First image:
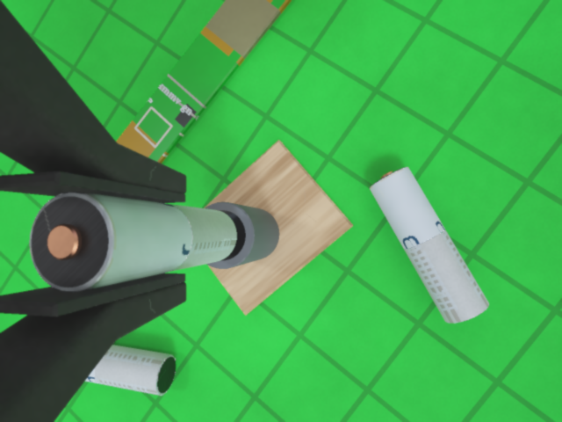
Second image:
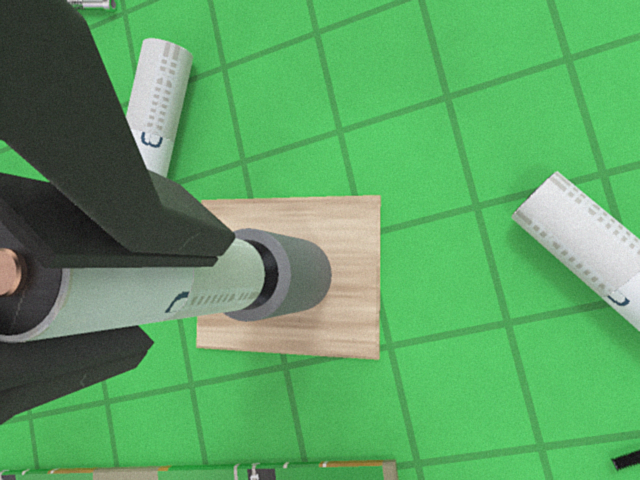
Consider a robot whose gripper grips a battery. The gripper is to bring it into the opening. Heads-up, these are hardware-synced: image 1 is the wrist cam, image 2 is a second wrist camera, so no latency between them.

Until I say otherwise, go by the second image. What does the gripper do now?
It's lined up and straight, so slide it straight in.
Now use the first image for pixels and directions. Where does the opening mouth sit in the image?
(221, 235)
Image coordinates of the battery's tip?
(212, 235)
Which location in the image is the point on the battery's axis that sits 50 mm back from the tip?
(68, 241)
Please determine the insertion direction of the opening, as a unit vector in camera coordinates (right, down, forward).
[0.22, 0.05, 0.97]
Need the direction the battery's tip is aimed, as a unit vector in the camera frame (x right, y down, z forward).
[0.22, 0.05, 0.97]
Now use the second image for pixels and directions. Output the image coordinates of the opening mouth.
(246, 274)
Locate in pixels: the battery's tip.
(231, 274)
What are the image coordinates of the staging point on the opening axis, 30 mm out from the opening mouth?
(162, 274)
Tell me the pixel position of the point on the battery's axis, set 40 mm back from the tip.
(82, 273)
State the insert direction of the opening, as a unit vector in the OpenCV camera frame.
[0.28, 0.07, 0.96]
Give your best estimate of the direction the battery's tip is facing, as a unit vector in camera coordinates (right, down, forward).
[0.28, 0.07, 0.96]
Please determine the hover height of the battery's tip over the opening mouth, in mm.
6.6 mm
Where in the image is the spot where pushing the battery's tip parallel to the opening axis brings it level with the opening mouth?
(246, 274)
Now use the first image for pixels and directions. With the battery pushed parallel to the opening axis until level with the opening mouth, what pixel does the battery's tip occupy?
(221, 235)
